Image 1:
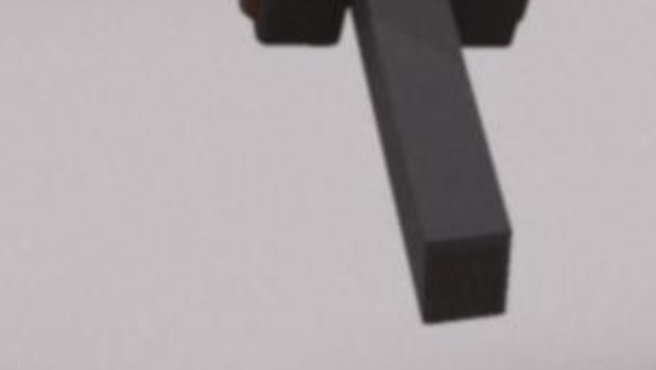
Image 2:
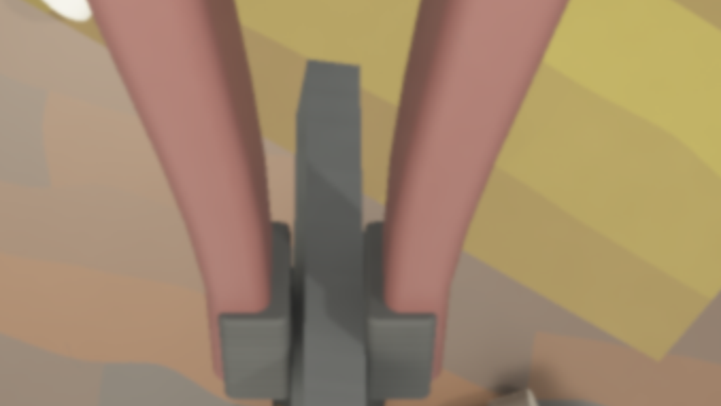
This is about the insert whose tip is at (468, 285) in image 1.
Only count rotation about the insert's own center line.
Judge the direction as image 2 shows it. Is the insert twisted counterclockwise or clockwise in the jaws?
clockwise
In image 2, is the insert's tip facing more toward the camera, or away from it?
away
